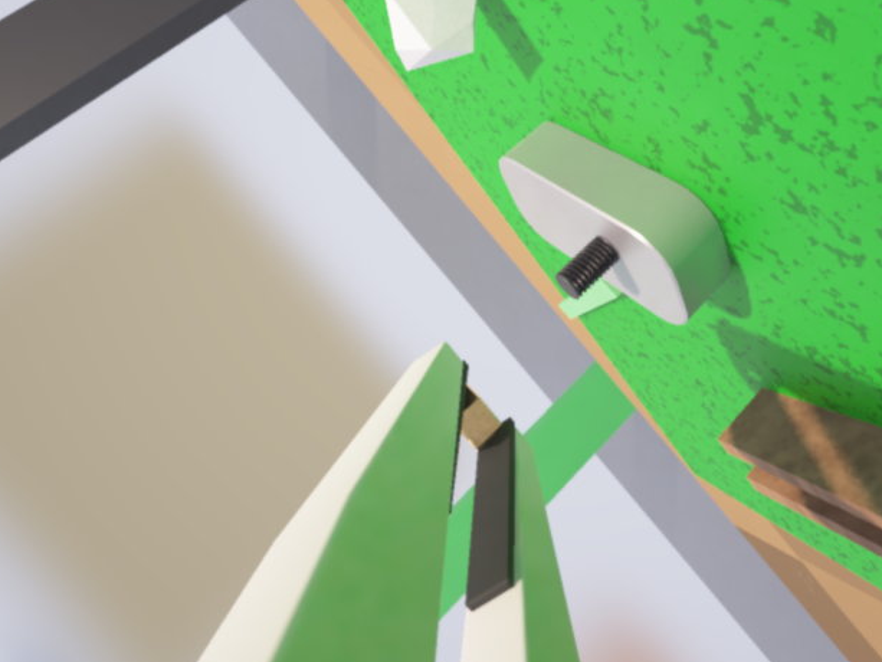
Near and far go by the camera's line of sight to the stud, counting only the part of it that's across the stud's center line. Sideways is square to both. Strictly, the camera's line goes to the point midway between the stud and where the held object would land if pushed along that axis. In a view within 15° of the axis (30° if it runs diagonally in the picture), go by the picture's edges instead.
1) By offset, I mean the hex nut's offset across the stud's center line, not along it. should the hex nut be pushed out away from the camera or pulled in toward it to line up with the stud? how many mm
pushed out away from the camera, 4 mm
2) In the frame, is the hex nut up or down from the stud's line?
It's down from the line in the frame.
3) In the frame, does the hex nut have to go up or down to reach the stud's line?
It has to go up in the frame.
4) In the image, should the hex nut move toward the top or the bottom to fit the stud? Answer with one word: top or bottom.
top
